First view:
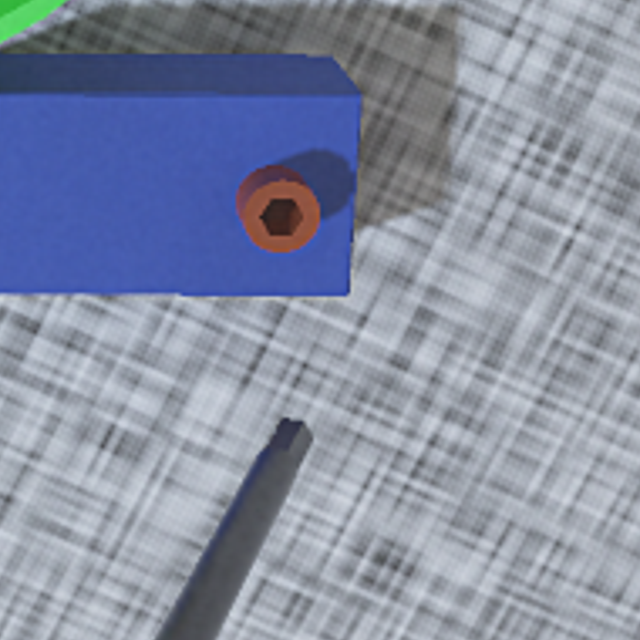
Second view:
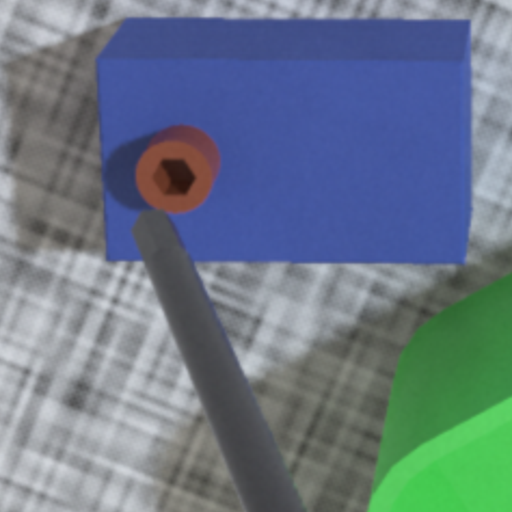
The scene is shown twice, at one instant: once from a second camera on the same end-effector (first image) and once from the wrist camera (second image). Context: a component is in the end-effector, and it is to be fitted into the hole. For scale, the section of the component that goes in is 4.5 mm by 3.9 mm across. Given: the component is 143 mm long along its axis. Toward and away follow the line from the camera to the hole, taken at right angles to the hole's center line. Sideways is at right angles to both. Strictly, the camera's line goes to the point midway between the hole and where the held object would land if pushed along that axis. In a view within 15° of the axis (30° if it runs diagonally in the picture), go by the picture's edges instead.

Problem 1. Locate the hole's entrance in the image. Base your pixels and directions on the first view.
(281, 217)
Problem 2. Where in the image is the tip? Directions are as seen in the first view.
(292, 436)
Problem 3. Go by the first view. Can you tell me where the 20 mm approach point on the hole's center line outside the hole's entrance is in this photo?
(312, 273)
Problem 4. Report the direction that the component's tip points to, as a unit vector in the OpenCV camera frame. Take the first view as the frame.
[0.37, -0.19, 0.91]
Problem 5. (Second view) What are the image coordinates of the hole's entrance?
(173, 177)
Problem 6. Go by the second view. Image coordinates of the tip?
(152, 226)
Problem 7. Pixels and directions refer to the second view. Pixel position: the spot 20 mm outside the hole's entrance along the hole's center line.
(142, 236)
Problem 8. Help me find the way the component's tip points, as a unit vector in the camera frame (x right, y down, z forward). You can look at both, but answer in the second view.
[-0.32, -0.31, 0.89]
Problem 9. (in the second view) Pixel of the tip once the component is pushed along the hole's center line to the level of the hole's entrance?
(218, 101)
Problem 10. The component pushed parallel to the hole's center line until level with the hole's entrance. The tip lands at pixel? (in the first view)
(230, 291)
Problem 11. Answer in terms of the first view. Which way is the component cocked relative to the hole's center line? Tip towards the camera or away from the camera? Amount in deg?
away, 13°
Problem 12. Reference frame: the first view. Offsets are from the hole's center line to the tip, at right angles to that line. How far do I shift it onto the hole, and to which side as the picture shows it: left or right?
10 mm to the right
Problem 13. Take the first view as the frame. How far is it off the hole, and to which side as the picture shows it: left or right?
10 mm to the left
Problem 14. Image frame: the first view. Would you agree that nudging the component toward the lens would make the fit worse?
No
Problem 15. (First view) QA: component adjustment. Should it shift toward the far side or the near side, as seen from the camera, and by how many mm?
Near side, 6 mm
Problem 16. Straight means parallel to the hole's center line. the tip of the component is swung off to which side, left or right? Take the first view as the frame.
right
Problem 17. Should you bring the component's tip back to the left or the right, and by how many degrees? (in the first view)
The left, 16°
